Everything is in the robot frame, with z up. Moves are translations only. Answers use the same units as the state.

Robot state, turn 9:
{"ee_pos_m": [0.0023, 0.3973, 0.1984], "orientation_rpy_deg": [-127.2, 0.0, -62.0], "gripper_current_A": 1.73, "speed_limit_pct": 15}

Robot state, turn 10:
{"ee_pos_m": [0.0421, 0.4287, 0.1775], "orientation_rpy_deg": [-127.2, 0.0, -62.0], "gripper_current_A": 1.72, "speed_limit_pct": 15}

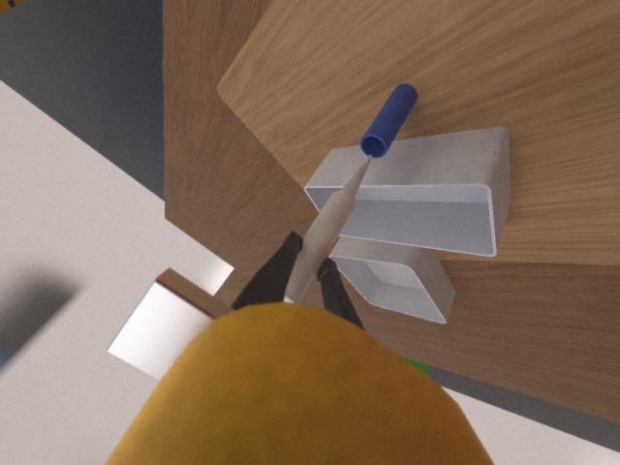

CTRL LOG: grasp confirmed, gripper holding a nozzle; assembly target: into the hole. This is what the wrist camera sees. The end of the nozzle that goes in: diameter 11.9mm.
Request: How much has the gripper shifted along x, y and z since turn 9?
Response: [0.0398, 0.0314, -0.0209]
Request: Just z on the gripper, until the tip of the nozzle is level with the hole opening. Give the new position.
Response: [0.0421, 0.4287, 0.1609]
